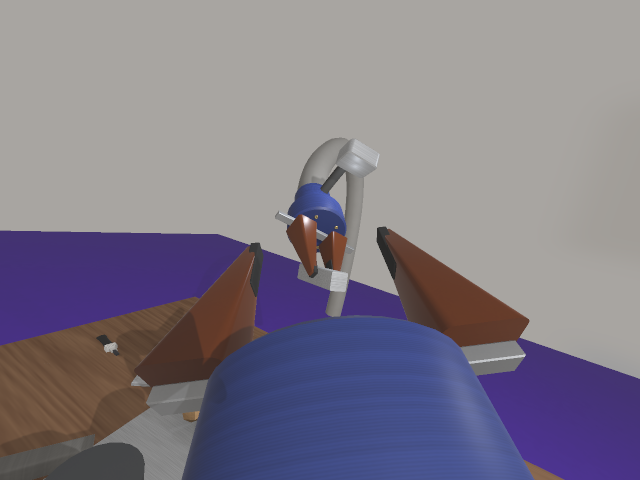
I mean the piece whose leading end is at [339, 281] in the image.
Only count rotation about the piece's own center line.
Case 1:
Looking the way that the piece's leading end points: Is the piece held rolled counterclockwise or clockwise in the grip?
clockwise
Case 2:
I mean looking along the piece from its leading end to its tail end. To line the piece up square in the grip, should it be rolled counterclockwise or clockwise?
clockwise
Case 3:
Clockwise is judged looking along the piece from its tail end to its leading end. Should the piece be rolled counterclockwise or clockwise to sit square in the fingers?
counterclockwise
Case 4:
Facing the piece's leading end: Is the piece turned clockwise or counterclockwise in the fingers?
counterclockwise
